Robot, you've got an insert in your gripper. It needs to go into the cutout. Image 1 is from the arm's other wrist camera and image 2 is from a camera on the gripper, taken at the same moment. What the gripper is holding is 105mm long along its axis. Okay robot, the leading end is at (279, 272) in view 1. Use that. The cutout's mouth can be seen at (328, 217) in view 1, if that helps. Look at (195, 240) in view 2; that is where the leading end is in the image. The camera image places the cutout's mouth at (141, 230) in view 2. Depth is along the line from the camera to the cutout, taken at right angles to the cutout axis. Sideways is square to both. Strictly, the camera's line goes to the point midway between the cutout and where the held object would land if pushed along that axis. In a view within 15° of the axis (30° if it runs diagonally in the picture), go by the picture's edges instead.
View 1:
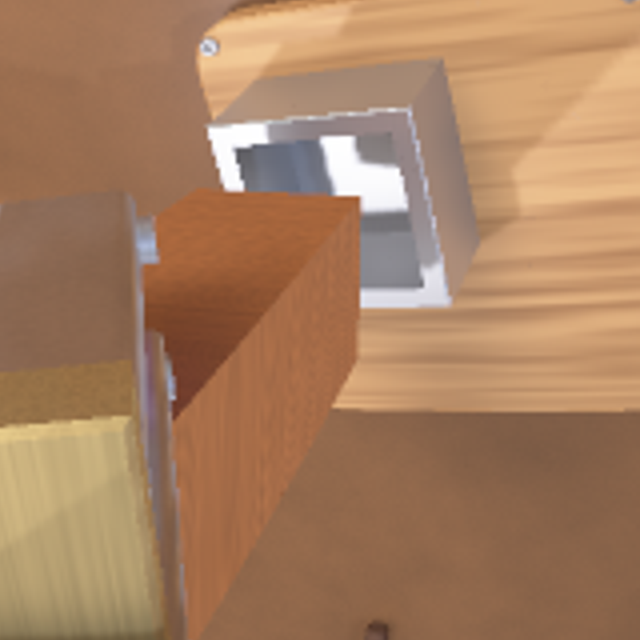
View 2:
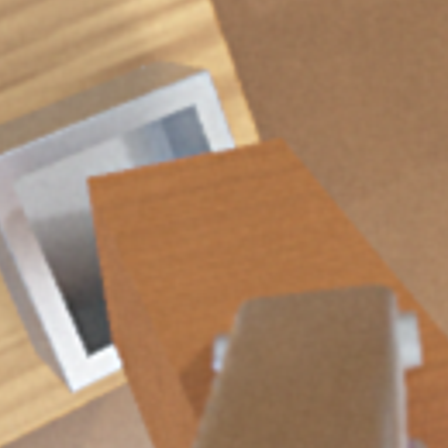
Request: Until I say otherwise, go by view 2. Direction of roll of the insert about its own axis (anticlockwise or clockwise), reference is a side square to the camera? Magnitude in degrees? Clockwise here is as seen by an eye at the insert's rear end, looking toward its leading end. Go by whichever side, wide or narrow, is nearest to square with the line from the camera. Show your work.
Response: Across its leading end, its midline runs from (106, 260) to (279, 221)
Square to the camera, that would run from (115, 285) to (272, 196)
So it's rolled about 20° clockwise
Answer: Clockwise, 20°

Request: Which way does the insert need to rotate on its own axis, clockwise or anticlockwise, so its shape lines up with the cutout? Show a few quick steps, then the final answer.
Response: Across its leading end, its midline runs from (106, 260) to (279, 221)
Matched to the cutout, that would run from (109, 273) to (277, 209)
So it's rolled about 10° clockwise
Answer: Anticlockwise

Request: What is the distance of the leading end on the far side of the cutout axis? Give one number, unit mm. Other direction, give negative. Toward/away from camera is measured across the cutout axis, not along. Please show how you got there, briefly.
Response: View 2: leading end at (195, 240), cutout at (141, 230)
View 1: leading end at (279, 272), cutout at (328, 217)
Let g be the gap along the axis, d the offset away from view 2's camera, and s the offset downward in view 2
s ≈ -2.9 mm
In view 2 it looks 8.4 mm out along the axis: 0.36 g + 0.93 d + 0.02 s = 8.4
In view 1 it looks 14.0 mm out along the axis: 0.57 g - 0.12 d - 0.81 s = 14.0
Solving: g = 20.7 mm, d = 1.1 mm
Answer: 1.1

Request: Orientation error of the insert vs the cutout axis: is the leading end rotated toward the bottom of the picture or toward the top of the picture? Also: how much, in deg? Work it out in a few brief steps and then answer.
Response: Leading end at (195, 240)
20 mm back along its center line: (229, 299)
If it were straight, that would be at (241, 265)
The difference has a component of 36.1 px toward the bottom of the picture
At about 6.59 px/mm, that's 36.1 / 6.59 = 5.5 mm
Its rear end leans asin(5.5 / 20) = 16° that way, so its leading end points toward the top of the picture
Answer: Up, 16°
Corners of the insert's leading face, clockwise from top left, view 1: (204, 193), (356, 201), (353, 350), (207, 337)
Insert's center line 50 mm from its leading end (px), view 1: (195, 365)
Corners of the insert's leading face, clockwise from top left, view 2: (93, 179), (273, 142), (285, 295), (118, 336)
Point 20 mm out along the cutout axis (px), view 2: (179, 252)
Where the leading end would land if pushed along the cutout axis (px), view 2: (154, 219)
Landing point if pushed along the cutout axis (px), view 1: (316, 221)
